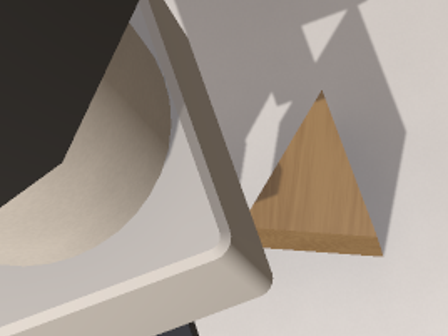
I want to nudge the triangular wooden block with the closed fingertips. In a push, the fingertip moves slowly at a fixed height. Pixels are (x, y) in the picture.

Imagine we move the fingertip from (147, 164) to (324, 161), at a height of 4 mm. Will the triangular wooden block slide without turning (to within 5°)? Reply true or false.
false
